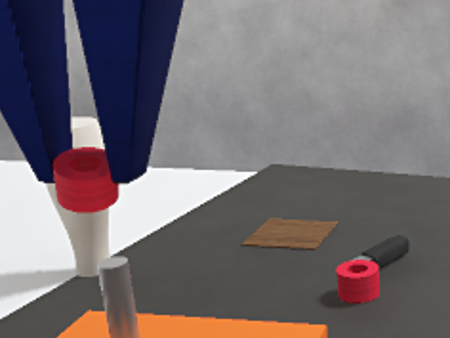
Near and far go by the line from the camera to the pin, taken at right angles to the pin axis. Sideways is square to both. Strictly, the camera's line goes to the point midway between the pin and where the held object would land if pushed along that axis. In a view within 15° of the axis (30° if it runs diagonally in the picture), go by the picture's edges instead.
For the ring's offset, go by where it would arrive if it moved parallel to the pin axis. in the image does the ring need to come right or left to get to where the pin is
right
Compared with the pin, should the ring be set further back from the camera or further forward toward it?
Further forward
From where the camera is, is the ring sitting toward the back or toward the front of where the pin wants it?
back
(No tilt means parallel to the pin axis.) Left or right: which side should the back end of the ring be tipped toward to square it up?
Left
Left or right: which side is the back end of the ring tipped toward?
Right
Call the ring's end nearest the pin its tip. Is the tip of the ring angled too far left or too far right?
Too far left
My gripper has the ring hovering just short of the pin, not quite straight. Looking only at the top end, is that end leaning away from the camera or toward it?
Toward the camera.
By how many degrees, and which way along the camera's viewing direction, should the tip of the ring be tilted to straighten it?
19° toward the camera
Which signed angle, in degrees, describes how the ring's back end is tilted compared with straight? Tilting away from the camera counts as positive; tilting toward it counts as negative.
-19°
